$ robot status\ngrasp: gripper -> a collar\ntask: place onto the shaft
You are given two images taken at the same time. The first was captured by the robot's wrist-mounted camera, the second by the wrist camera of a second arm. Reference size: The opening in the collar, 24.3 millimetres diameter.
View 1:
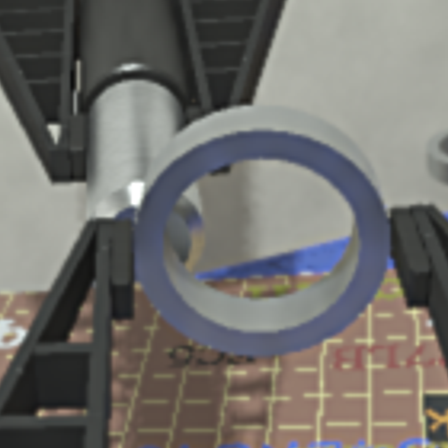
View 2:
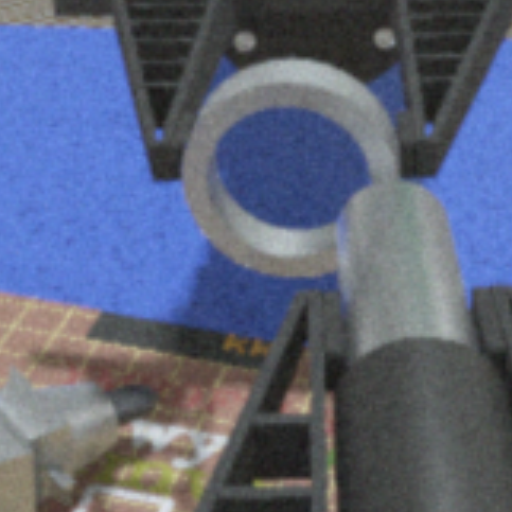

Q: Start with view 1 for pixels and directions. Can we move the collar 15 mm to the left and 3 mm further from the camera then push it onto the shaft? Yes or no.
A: No. Tilt the collar's tail end 6° to the right, pivoting on its leading end. Then make that move, and guide it straight on.
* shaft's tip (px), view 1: [146, 244]
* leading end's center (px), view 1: [259, 218]
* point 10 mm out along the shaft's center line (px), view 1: [149, 280]
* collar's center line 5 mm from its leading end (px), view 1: [259, 236]
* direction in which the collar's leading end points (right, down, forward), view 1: [0.09, -0.46, 0.88]
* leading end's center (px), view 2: [288, 184]
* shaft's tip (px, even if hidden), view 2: [392, 225]
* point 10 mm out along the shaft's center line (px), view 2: [387, 195]
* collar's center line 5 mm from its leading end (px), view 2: [292, 169]
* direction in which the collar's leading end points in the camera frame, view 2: [-0.10, 0.52, -0.85]
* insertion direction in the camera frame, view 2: [0.00, 0.52, -0.85]
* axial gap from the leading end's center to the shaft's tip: 4 mm
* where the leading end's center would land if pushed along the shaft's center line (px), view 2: [288, 197]
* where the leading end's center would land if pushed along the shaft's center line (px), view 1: [255, 204]

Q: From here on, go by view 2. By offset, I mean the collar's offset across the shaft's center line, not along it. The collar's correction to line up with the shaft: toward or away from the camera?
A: Away

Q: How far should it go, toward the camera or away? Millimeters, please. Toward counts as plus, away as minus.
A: -6 mm
